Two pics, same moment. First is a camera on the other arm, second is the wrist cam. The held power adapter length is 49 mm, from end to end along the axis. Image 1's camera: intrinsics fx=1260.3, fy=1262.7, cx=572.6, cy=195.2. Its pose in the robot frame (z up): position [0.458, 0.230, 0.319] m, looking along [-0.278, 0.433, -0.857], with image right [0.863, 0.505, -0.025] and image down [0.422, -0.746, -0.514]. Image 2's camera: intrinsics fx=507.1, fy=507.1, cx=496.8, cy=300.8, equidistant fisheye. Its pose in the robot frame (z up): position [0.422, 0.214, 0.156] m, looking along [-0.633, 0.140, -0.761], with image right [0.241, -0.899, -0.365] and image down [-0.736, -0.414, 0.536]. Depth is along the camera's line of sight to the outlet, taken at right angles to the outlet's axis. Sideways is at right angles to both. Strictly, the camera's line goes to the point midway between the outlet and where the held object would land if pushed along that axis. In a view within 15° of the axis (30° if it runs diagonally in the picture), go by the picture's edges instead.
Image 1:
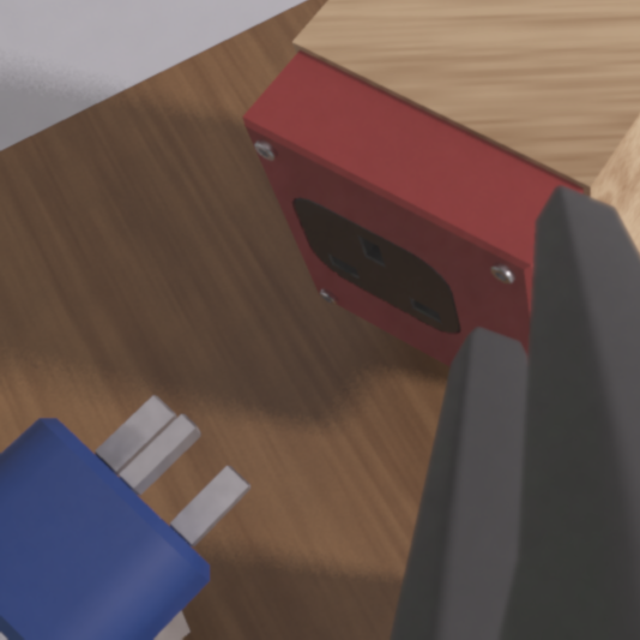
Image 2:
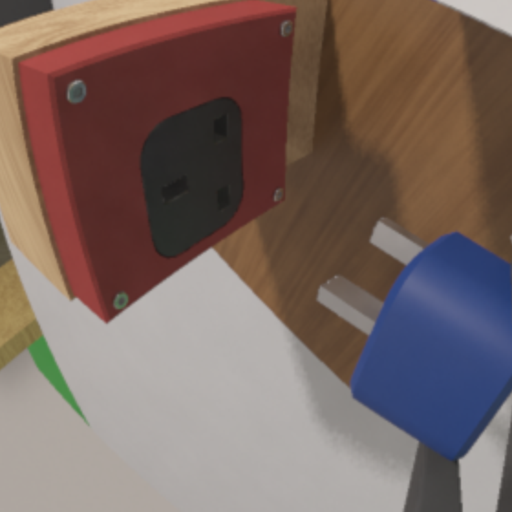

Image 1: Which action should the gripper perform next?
Swing the held power adapter's back end 9° to the right and 4° toward the viewer, pivoting on its tip. Twist it 13° anticlockwise, as seen from its back end. Shift the held power adapter 9.5 mm to the right and 10.4 mm toward the viewer. Then push it straight in.
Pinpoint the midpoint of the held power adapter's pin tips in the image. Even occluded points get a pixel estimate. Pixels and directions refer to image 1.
(197, 431)
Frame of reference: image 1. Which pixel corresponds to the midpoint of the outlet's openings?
(377, 268)
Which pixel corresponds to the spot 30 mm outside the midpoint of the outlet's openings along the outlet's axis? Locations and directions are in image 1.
(293, 381)
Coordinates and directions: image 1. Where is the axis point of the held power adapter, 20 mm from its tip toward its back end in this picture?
(121, 505)
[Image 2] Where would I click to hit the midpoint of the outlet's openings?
(197, 178)
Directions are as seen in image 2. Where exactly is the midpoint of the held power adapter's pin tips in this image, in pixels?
(343, 275)
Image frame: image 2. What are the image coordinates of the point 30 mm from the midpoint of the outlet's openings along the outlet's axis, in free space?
(275, 216)
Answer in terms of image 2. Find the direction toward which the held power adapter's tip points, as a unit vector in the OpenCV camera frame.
[-0.85, -0.53, 0.03]
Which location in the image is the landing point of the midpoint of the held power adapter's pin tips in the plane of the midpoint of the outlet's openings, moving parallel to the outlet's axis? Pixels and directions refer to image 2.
(214, 210)
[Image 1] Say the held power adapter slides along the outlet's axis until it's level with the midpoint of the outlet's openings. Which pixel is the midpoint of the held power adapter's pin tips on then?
(333, 254)
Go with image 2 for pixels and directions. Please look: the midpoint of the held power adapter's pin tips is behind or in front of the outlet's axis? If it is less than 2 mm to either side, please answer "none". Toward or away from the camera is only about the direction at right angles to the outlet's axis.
behind
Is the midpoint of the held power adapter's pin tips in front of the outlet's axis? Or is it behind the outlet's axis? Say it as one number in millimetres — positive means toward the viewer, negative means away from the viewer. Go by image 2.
-12.9
